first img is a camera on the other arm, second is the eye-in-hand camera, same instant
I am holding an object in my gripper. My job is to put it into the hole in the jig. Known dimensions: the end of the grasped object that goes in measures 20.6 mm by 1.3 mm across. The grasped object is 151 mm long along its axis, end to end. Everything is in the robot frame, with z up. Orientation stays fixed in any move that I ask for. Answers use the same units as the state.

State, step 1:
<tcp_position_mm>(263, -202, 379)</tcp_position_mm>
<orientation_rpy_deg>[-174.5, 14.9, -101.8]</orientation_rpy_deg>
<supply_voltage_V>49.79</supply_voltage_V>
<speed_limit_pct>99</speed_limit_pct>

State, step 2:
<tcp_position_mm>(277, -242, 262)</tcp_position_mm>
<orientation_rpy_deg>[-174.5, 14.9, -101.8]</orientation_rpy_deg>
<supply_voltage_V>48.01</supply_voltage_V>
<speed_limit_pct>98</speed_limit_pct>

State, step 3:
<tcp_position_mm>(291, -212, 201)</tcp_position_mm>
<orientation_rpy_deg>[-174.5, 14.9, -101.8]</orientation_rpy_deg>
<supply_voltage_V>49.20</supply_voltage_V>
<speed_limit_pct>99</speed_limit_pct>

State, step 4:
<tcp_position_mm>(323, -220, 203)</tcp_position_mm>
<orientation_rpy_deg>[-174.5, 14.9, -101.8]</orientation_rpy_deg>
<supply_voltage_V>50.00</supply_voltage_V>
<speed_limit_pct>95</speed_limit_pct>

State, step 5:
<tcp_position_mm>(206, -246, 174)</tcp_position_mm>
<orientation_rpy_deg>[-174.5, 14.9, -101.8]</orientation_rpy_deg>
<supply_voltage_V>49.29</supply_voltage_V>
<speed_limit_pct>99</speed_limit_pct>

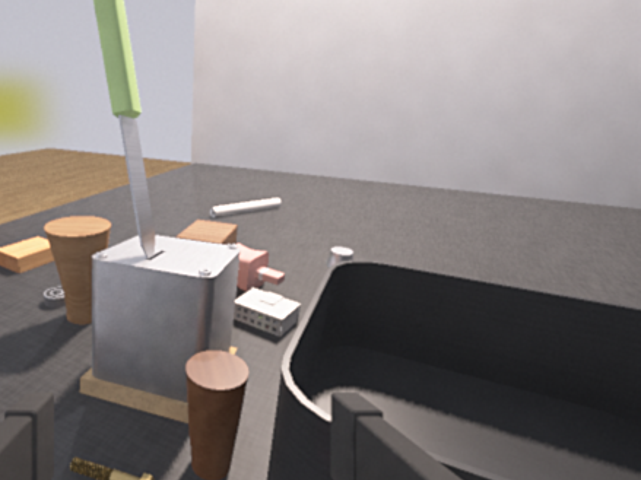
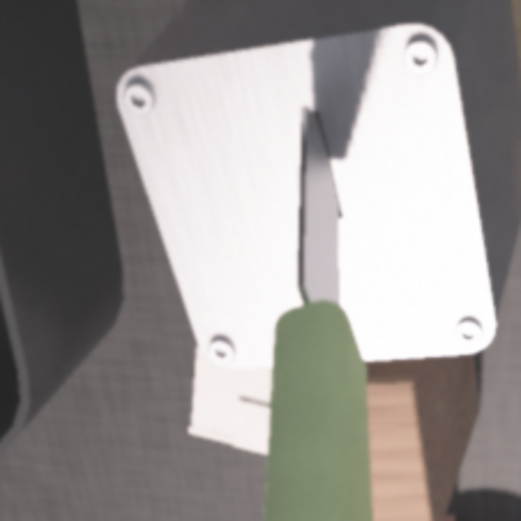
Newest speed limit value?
99%
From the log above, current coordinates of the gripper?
(206, -246, 174)
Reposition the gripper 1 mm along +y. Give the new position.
(206, -245, 174)
